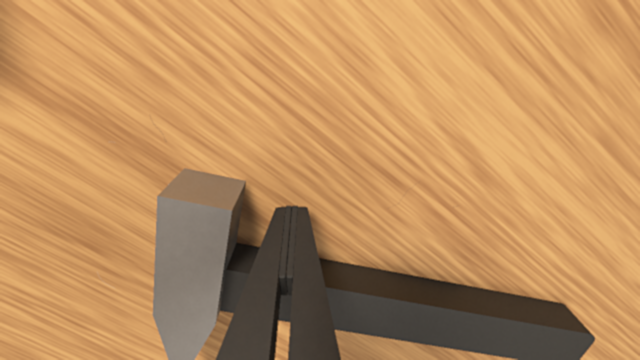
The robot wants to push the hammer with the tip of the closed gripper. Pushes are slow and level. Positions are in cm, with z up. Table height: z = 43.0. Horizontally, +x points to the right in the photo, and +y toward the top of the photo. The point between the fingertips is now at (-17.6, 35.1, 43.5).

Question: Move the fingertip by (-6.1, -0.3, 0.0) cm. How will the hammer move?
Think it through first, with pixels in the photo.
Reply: The push goes from (292, 214) to (152, 220).
In the photo, it goes mostly left.
The center of mass is at (221, 273). Projected to the push's height, it's at (225, 262).
The push's line passes above the center of mass.
Pushing left, above the center of mass, turns it counterclockwise.
Answer: It slides, and turns counterclockwise by about 45° (seen from above).

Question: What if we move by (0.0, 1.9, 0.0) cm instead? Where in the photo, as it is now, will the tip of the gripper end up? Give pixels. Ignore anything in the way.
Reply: (291, 174)

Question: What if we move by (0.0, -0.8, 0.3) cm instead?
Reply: (292, 234)
